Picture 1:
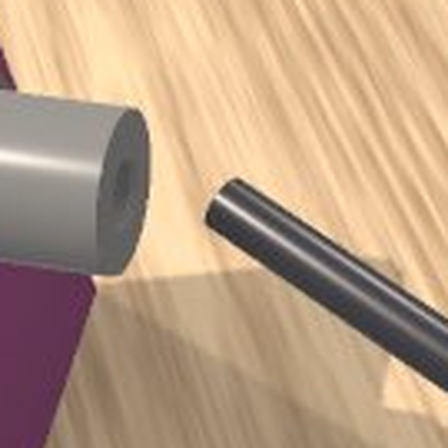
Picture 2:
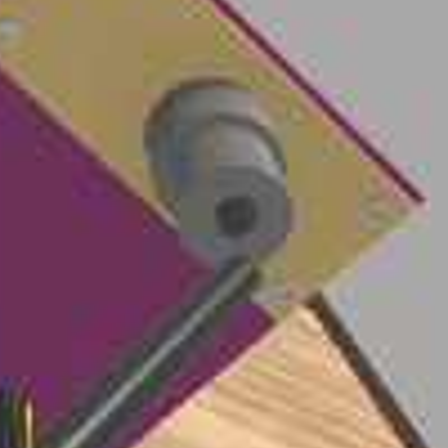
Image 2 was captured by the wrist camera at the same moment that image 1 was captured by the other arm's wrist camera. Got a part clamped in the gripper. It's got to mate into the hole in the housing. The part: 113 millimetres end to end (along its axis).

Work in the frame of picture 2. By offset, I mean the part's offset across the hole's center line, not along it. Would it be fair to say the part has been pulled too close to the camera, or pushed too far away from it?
pushed
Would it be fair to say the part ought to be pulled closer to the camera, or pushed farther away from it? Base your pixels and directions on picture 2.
pulled
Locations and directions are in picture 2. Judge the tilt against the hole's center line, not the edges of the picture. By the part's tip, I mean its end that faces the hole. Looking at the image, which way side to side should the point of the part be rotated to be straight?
Left
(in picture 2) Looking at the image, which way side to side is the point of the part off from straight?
Right
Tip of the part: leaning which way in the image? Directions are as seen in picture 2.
Right
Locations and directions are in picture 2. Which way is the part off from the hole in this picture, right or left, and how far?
Left, 2.1 mm
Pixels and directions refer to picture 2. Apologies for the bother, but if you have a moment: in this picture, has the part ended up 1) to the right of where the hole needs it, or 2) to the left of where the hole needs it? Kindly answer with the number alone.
2
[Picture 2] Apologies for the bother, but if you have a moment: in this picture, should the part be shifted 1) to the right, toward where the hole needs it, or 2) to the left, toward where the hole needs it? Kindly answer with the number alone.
1
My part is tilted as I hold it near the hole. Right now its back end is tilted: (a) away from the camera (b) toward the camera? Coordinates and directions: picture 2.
b
